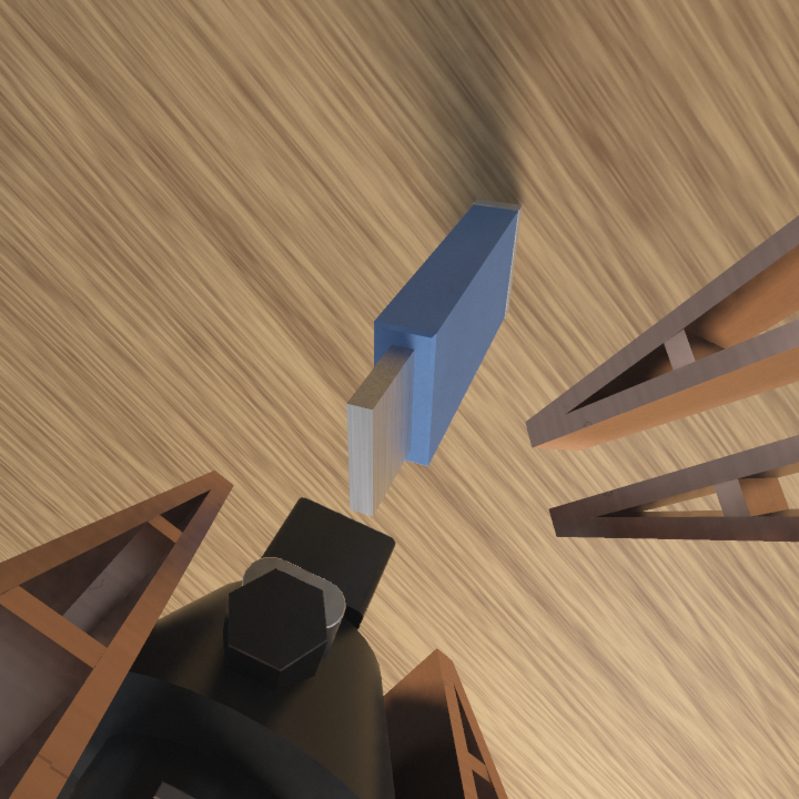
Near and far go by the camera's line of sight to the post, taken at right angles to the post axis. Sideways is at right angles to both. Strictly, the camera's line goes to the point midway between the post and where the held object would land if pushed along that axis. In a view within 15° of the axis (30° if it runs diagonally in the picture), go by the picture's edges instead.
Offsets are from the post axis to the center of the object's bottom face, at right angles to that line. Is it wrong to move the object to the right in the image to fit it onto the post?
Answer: Yes

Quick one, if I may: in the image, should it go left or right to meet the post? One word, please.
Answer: left

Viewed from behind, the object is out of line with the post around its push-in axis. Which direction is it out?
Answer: Clockwise

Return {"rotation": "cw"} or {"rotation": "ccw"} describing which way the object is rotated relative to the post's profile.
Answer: {"rotation": "cw"}

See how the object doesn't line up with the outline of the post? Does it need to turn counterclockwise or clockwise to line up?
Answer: counterclockwise

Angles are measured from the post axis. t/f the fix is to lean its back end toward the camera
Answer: true

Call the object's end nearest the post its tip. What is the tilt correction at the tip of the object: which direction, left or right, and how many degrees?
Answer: Right, 2.2°

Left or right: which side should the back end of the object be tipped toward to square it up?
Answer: Left

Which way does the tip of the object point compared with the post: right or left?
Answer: Left

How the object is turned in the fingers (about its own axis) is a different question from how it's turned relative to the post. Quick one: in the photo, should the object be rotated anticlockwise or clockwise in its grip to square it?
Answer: It should be rotated clockwise in its grip.

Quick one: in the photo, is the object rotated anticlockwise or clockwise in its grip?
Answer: It's rotated anticlockwise in its grip.
